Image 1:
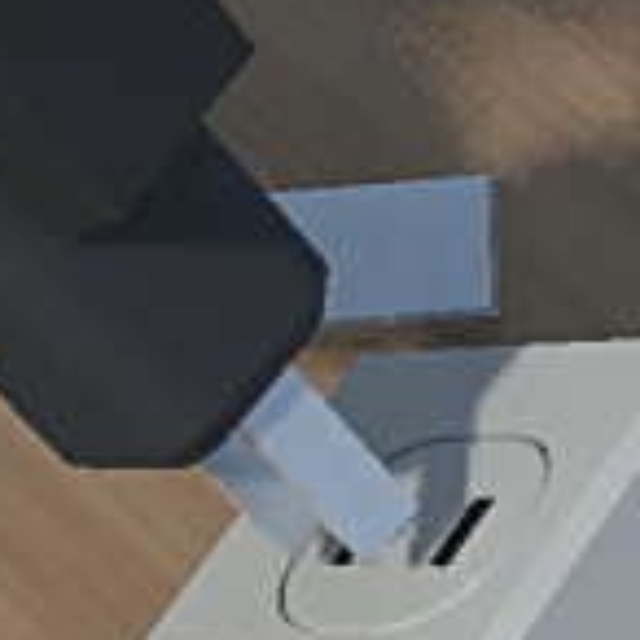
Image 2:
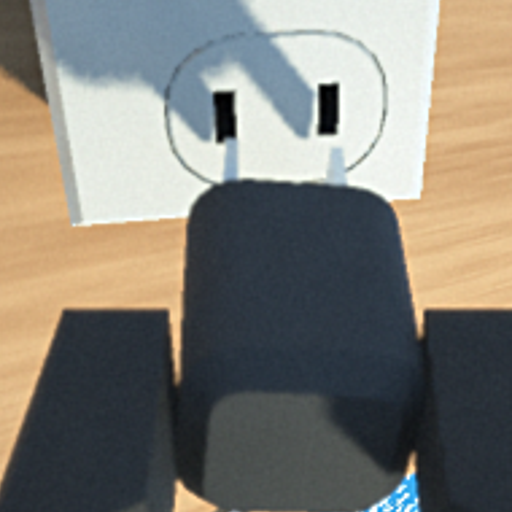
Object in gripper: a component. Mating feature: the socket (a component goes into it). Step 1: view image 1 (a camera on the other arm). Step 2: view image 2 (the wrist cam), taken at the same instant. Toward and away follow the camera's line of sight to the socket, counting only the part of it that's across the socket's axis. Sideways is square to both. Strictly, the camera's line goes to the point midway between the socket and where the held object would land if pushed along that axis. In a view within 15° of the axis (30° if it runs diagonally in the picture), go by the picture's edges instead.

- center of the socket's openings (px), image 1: [411, 531]
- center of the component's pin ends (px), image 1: [353, 536]
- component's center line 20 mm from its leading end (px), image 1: [188, 357]
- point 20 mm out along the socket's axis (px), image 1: [264, 353]
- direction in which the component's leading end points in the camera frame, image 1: [0.57, 0.61, 0.55]
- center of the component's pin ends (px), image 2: [281, 162]
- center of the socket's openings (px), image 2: [277, 113]
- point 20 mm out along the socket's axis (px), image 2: [298, 212]
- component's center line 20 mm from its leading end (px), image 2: [288, 268]
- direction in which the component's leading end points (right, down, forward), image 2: [-0.04, -0.70, 0.71]
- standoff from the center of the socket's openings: 0.004 m
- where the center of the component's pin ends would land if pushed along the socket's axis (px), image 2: [277, 144]
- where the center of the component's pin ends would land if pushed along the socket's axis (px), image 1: [383, 571]
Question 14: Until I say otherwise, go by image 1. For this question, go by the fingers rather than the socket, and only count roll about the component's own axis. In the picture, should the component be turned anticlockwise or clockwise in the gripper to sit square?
anticlockwise
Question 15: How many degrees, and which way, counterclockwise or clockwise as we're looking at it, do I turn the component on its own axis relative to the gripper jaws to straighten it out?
7 degrees counterclockwise
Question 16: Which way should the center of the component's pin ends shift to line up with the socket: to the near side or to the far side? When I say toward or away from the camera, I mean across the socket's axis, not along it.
far side
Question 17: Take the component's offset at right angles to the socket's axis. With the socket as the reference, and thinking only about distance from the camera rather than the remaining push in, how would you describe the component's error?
Closer to the camera than the target
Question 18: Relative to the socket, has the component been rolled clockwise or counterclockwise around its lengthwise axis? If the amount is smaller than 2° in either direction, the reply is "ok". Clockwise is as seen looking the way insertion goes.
clockwise
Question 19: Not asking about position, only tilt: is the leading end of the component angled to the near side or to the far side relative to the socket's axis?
near side
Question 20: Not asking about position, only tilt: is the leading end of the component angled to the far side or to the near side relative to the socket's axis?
near side
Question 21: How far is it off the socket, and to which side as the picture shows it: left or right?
4 mm to the left
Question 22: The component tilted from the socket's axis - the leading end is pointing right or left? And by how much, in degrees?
2° right
